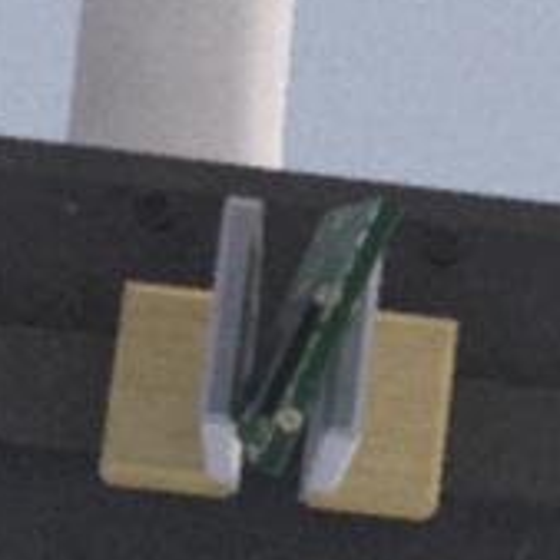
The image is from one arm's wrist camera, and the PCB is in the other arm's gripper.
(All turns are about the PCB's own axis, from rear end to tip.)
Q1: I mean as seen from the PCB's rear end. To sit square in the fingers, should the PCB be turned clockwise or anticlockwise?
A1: clockwise
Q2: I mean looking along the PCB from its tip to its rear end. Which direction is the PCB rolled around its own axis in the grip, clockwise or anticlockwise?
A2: clockwise
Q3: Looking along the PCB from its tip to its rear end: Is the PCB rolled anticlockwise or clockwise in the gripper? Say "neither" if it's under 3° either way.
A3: clockwise
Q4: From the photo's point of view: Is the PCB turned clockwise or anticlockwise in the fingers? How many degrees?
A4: clockwise, 18°
